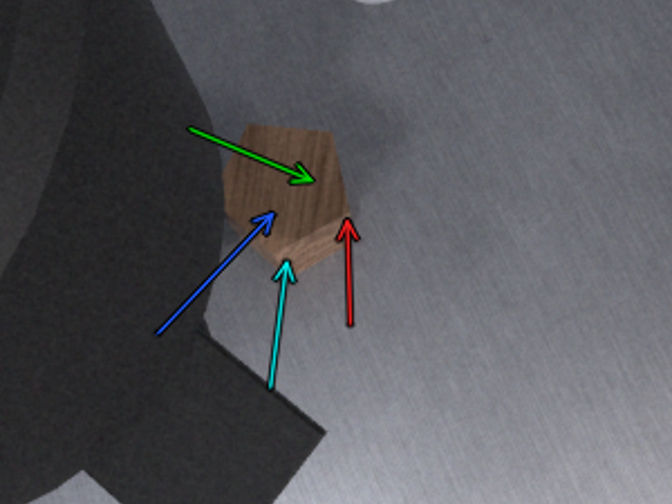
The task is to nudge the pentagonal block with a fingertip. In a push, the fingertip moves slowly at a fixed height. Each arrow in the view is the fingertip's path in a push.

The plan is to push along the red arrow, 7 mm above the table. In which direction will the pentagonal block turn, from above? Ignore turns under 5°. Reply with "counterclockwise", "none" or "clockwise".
counterclockwise
